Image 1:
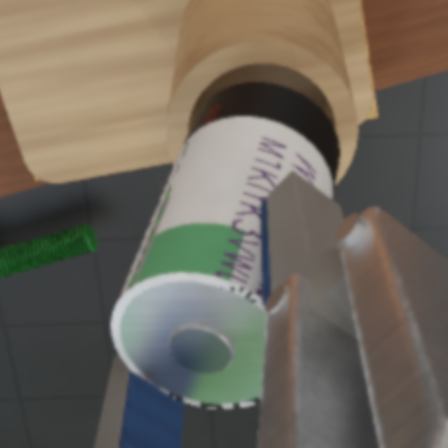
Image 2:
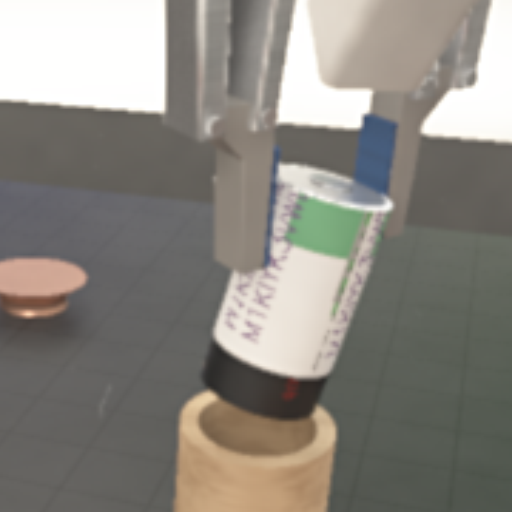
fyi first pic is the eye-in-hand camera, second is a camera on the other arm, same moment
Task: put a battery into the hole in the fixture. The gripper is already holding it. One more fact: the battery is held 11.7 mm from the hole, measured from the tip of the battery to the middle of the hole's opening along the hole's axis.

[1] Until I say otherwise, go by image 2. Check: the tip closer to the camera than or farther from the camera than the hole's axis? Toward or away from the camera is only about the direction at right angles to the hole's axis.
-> closer
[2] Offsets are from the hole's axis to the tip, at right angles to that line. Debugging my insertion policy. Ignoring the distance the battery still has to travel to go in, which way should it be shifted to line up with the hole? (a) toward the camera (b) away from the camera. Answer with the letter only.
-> b
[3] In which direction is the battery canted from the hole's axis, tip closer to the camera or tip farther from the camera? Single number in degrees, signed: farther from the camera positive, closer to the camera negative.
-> -7.3
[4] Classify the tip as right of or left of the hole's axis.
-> left
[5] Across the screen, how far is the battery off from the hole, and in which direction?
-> 0.8 mm to the left
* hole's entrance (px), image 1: [261, 133]
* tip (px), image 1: [264, 147]
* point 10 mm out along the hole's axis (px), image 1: [262, 153]
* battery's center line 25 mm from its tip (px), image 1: [242, 218]
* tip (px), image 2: [257, 392]
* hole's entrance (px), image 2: [257, 424]
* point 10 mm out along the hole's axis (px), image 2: [260, 393]
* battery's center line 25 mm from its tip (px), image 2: [285, 311]
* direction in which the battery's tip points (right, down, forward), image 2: [-0.23, 0.89, 0.39]
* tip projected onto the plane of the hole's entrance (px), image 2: [253, 427]
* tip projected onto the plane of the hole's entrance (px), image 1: [264, 124]
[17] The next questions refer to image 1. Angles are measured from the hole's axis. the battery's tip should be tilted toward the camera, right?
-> no
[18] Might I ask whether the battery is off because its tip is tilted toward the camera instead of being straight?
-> Yes
